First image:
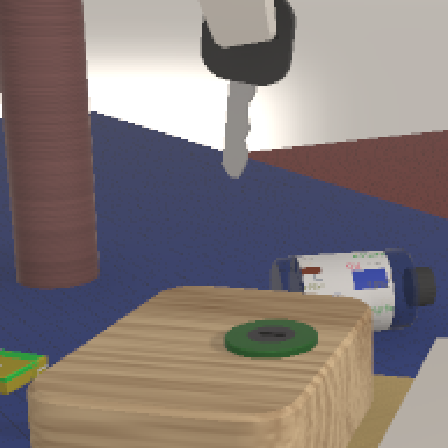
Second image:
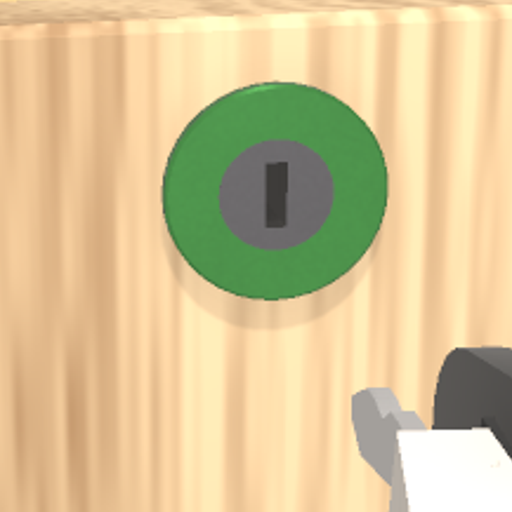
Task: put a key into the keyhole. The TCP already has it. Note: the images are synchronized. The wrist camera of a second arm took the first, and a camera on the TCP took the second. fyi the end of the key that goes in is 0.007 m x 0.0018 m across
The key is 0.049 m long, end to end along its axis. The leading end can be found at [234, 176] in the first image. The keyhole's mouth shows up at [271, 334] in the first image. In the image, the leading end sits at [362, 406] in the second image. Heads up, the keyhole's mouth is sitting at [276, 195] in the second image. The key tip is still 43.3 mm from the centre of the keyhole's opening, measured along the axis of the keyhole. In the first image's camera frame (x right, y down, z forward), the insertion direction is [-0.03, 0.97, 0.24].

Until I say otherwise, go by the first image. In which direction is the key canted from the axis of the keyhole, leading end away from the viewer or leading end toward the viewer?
Away
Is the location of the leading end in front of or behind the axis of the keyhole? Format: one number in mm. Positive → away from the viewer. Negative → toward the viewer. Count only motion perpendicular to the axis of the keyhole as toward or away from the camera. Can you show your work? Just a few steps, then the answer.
The first image: leading end at [234, 176], keyhole at [271, 334]
The second image: leading end at [362, 406], keyhole at [276, 195]
Let g be the gap along the axis, d the offset away from the first image's camera, and s the offset to the right in the first image
s ≈ -8.7 mm
In the first image it looks 41.8 mm out along the axis: 0.94 g + 0.35 d + 0.01 s = 41.8
In the second image it looks -6.1 mm across the axis (right is positive): -0.95 d + 0.31 s = -6.1
Solving: g = 43.2 mm, d = 3.6 mm
Answer: 3.6
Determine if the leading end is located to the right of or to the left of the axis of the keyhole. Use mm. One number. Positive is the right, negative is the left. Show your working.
Leading end at [234, 176], keyhole at [271, 334]
Gap along the axis ≈ 43.3 mm
Pushed straight in, it lands at [238, 331]
Its miss has a component of 32.5 px to the left
Scale that way ≈ 3.72 px/mm
Offset = 32.5 / 3.72 = 8.7 mm
Answer: -8.7
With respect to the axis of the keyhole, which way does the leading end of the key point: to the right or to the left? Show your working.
Leading end at [234, 176]
30 mm back along its center line: [245, 64]
If it were straight, that would be at [231, 62]
The difference has a component of 13.4 px to the right
At about 3.97 px/mm, that's 13.4 / 3.97 = 3.4 mm
Its back end leans asin(3.4 / 30) = 7° that way, so its leading end points to the left
Answer: Left
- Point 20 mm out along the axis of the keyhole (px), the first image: [270, 263]
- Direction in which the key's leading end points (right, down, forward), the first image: [-0.15, 0.95, 0.27]
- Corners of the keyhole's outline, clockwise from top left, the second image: [265, 162], [287, 162], [286, 227], [264, 227]
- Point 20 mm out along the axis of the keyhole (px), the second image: [312, 238]
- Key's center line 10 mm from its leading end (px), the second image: [393, 435]
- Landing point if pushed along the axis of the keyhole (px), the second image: [272, 274]
